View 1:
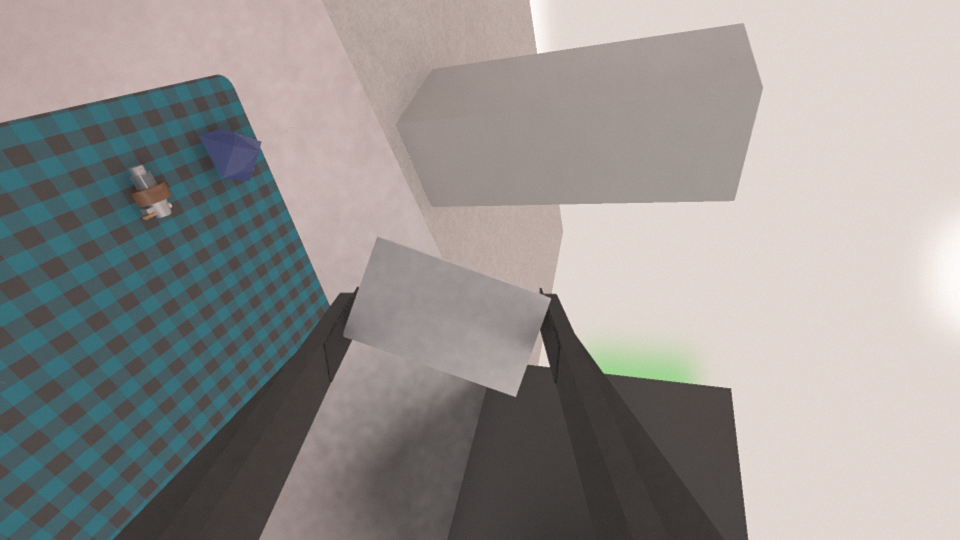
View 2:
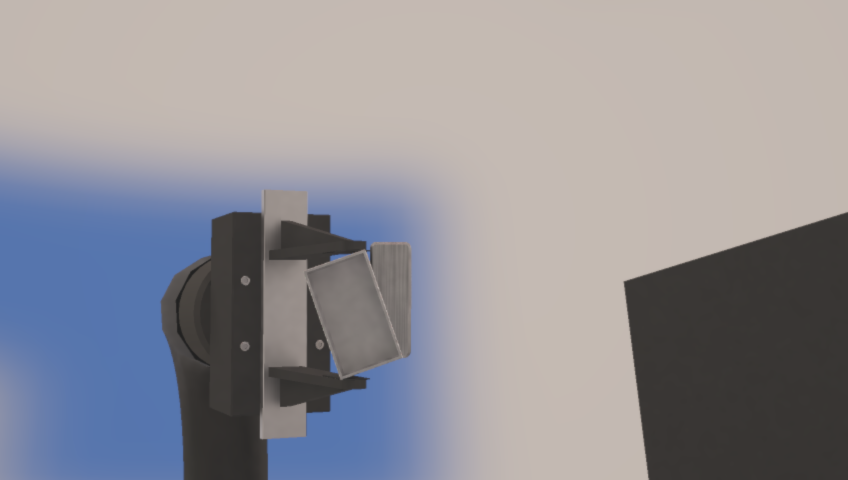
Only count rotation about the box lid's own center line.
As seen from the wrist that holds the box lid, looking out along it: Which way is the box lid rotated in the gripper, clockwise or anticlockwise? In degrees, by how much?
clockwise, 19°
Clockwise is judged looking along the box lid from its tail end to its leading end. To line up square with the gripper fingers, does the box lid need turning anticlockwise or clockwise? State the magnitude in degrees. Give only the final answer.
anticlockwise, 19°
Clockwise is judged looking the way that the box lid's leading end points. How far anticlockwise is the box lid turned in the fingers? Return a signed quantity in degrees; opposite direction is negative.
-19
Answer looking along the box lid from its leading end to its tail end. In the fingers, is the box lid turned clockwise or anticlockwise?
anticlockwise
